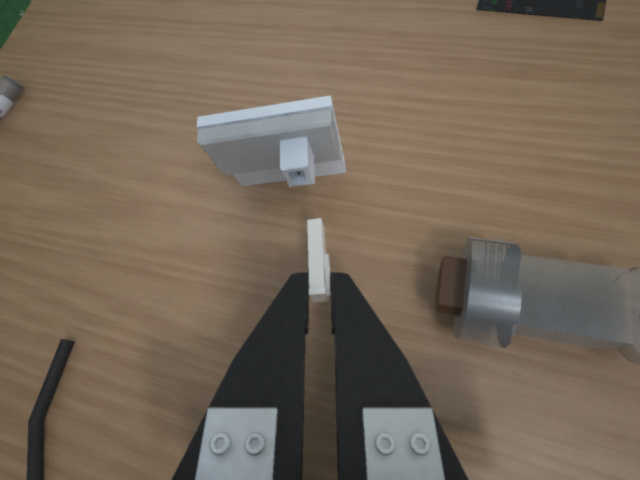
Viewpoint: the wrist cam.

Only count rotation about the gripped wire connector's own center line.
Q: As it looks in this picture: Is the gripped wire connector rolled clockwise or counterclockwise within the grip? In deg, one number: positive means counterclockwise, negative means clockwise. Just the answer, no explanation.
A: +9.0
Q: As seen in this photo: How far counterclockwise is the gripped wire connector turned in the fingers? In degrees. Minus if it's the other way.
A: +9.0
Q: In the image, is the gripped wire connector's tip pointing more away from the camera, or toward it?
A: Away
